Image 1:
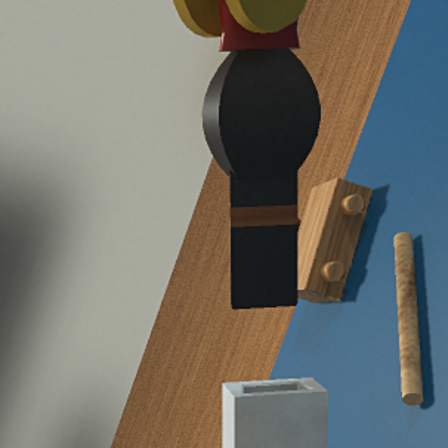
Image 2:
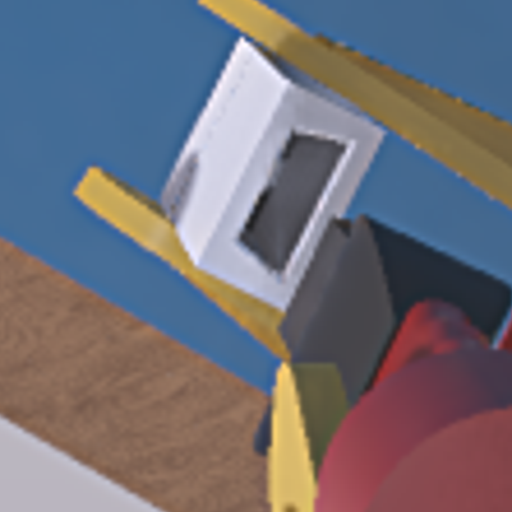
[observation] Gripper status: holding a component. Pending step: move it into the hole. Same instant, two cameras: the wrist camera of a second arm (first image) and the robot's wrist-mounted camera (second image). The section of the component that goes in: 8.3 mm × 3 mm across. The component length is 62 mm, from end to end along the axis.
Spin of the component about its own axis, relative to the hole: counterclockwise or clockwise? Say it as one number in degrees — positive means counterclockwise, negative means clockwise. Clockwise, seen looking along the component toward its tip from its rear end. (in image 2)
+2

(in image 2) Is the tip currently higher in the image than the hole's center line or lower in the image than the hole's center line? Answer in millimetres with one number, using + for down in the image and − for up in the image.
+3

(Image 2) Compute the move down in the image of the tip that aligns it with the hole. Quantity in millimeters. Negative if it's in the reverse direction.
-3

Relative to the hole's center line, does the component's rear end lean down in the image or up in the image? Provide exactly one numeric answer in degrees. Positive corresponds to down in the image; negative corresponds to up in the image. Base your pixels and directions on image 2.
-1

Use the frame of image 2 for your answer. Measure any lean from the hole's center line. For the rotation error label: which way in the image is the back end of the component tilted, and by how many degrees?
Left, 2°

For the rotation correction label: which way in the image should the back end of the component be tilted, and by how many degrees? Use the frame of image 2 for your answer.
Right, 2°
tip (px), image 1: (261,305)
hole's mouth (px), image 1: (274,386)
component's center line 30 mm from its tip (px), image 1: (259,55)
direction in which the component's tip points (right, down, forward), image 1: [0.03, 0.99, 0.16]
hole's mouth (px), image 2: (290,198)
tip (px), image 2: (327,283)
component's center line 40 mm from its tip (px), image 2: (435,448)
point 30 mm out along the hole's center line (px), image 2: (372,299)
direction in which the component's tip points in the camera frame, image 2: [0.00, -0.04, 1.00]
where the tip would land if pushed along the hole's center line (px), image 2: (300,247)
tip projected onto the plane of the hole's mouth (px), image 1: (260,392)
